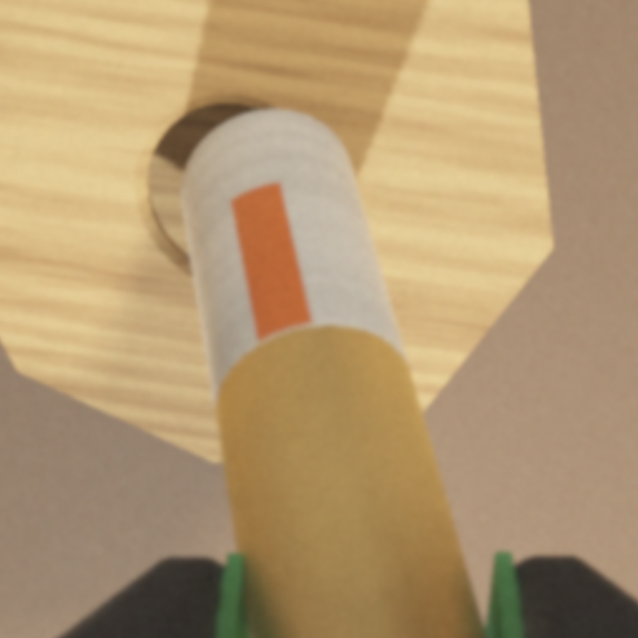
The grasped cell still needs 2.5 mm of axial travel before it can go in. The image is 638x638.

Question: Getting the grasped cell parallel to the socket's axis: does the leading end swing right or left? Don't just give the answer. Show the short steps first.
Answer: Leading end at (267, 190)
50 mm back along its center line: (353, 578)
If it were straight, that would be at (223, 497)
The difference has a component of 149.4 px right
At about 12.73 px/mm, that's 149.4 / 12.73 = 11.7 mm
Its tail end leans asin(11.7 / 50) = 14° that way, so its leading end points left
So: right
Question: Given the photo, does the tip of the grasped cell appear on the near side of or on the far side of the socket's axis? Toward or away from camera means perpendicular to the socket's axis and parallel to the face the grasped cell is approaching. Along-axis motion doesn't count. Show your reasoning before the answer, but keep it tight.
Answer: Leading end at (267, 190), socket at (232, 198)
Gap along the axis ≈ 2.5 mm
Pushed straight in, it lands at (269, 179)
Its miss has a component of 25.9 px to the near side
Scale that way ≈ 9.15 px/mm
Offset = 25.9 / 9.15 = 2.8 mm
So: near side
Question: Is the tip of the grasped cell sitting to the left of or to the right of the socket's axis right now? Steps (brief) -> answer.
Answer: Leading end at (267, 190), socket at (232, 198)
Gap along the axis ≈ 2.5 mm
Pushed straight in, it lands at (269, 179)
Its miss has a component of 32.6 px right
Scale that way ≈ 9.35 px/mm
Offset = 32.6 / 9.35 = 3.5 mm
So: right
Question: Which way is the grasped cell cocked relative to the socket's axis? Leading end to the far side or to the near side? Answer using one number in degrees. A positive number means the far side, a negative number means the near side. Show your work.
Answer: Leading end at (267, 190)
50 mm back along its center line: (353, 578)
If it were straight, that would be at (223, 497)
The difference has a component of 73.2 px to the far side
At about 9.56 px/mm, that's 73.2 / 9.56 = 7.7 mm
Its tail end leans asin(7.7 / 50) = 9° that way, so its leading end points to the near side
So: -9
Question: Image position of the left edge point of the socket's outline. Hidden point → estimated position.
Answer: (146, 178)
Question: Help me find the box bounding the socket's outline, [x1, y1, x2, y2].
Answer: [146, 106, 319, 279]
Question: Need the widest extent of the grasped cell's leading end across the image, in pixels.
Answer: 173 px
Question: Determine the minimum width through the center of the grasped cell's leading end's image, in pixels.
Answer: 152 px
